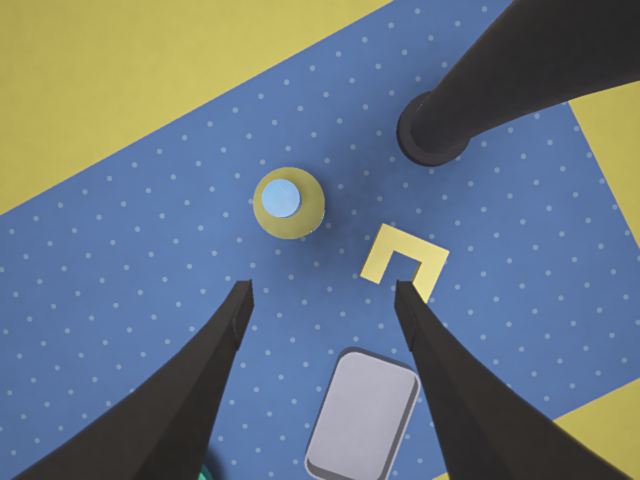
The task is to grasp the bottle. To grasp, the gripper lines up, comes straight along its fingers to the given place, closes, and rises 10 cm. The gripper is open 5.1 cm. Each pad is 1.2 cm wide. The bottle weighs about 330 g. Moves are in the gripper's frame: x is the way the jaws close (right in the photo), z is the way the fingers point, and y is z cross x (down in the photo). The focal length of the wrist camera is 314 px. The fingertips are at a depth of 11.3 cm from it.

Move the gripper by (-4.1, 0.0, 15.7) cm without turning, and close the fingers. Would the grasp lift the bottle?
Yes

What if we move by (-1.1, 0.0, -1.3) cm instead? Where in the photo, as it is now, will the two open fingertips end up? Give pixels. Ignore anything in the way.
(211, 315) and (369, 315)

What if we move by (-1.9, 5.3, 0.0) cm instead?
(220, 399) and (339, 400)

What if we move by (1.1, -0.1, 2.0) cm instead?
(288, 265) and (410, 265)

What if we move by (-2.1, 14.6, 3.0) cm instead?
(249, 467) and (331, 468)
